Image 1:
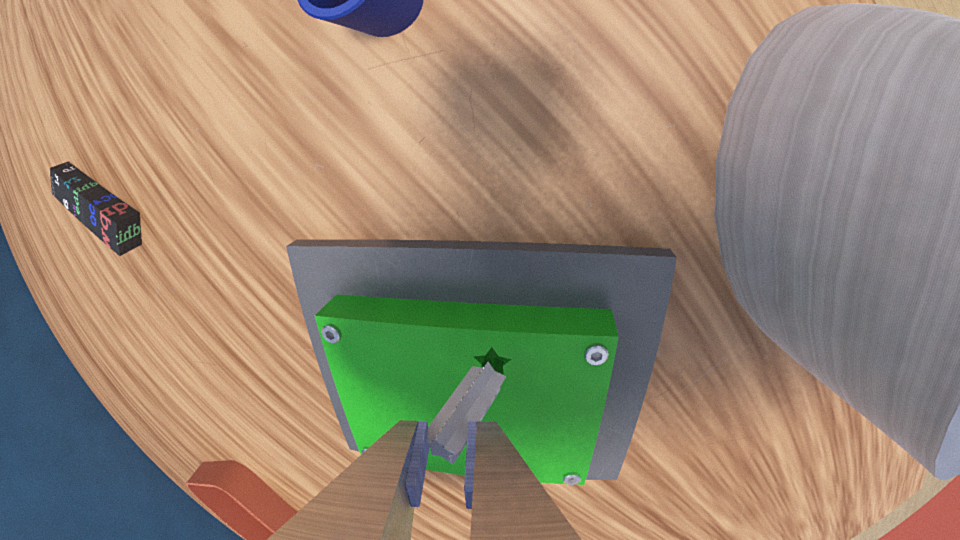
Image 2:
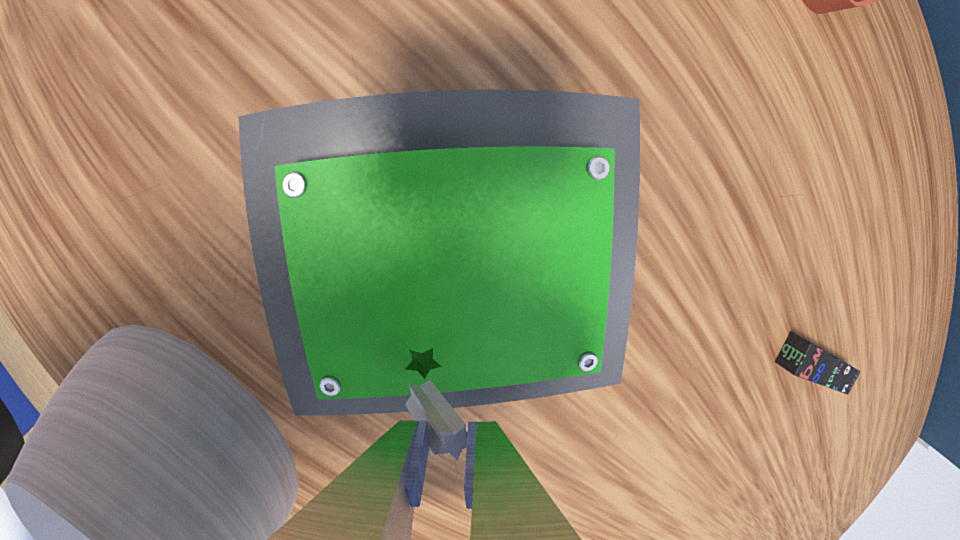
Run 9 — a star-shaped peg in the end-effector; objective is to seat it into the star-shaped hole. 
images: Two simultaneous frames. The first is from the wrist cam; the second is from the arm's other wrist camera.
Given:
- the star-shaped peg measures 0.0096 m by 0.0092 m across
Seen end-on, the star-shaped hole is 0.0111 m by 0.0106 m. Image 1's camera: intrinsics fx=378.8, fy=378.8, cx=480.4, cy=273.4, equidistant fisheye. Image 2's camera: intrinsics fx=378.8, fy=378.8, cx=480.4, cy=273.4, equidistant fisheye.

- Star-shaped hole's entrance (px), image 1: (492, 362)
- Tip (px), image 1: (489, 374)
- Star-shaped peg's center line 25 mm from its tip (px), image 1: (440, 448)
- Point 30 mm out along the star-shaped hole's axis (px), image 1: (472, 442)
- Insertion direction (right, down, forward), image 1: [0.17, -0.42, 0.89]
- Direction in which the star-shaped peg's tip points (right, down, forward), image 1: [0.45, -0.49, 0.75]
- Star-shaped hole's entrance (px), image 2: (422, 362)
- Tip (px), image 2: (420, 394)
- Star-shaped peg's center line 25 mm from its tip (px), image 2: (454, 442)
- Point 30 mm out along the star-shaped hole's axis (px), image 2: (423, 430)
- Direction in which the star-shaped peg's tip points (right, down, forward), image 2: [-0.42, -0.14, 0.90]
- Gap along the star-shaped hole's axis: 10.1 mm
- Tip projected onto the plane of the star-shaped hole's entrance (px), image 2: (420, 374)
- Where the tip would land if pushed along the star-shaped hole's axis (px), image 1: (495, 351)
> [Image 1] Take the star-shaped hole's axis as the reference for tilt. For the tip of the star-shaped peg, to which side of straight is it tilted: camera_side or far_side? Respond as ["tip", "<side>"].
["tip", "camera_side"]
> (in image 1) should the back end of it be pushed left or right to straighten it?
right
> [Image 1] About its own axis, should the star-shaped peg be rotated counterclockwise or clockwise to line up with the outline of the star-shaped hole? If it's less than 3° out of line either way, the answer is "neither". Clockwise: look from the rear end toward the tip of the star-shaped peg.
neither
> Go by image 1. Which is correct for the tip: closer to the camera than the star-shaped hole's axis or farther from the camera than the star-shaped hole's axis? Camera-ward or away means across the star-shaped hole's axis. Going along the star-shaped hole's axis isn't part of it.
Closer
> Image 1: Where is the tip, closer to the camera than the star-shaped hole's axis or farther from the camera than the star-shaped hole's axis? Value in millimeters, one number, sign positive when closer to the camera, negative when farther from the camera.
4.2
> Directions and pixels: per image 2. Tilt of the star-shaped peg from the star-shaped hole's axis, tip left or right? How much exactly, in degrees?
Left, 16.4°
